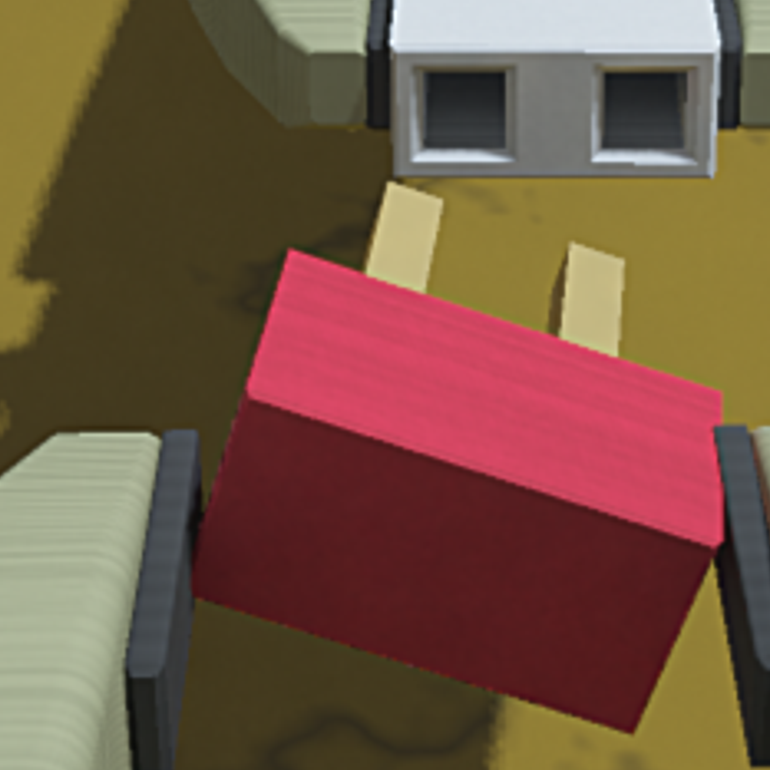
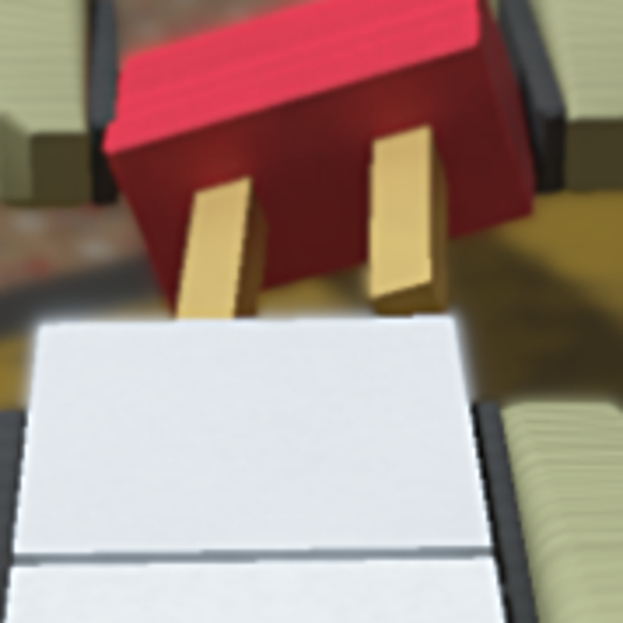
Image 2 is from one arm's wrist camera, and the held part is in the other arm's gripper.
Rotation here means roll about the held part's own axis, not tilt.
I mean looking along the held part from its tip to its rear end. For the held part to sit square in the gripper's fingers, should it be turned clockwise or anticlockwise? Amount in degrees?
Clockwise, 18°
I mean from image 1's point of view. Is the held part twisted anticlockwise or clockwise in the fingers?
Clockwise
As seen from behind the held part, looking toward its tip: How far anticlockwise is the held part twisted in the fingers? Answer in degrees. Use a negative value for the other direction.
-18
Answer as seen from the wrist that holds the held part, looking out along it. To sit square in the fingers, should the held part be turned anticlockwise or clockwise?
Anticlockwise
